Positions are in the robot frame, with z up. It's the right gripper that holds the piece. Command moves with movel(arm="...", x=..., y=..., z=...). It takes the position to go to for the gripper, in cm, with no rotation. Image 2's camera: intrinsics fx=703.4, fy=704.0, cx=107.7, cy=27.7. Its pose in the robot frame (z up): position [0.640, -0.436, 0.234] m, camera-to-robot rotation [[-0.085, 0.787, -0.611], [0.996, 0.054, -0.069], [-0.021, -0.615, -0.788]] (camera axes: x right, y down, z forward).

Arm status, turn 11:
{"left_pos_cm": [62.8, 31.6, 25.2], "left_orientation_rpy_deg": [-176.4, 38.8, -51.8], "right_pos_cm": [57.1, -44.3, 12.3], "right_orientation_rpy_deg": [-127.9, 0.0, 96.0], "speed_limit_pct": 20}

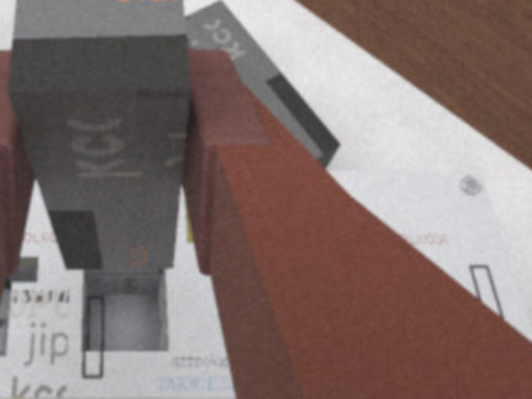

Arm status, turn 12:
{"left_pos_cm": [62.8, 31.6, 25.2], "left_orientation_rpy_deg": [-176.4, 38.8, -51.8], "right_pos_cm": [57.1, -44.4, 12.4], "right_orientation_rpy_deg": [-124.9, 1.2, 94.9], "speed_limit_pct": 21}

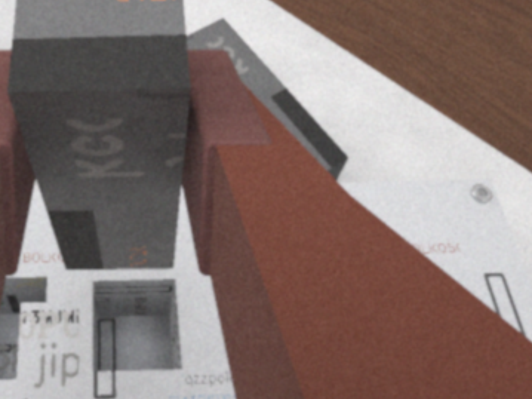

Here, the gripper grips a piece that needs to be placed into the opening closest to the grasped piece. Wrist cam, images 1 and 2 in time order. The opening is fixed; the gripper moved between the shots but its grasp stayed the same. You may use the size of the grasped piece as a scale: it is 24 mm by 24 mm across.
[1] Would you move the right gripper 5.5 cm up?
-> movel(arm="right", x=57.1, y=-44.4, z=17.9)

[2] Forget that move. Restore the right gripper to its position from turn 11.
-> movel(arm="right", x=57.1, y=-44.3, z=12.3)
